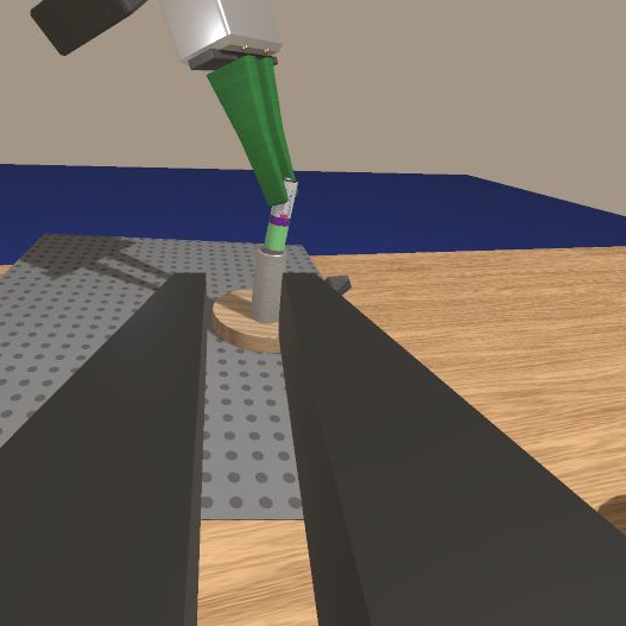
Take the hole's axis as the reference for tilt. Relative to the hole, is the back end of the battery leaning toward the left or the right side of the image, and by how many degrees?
Toward the right side, 5 degrees
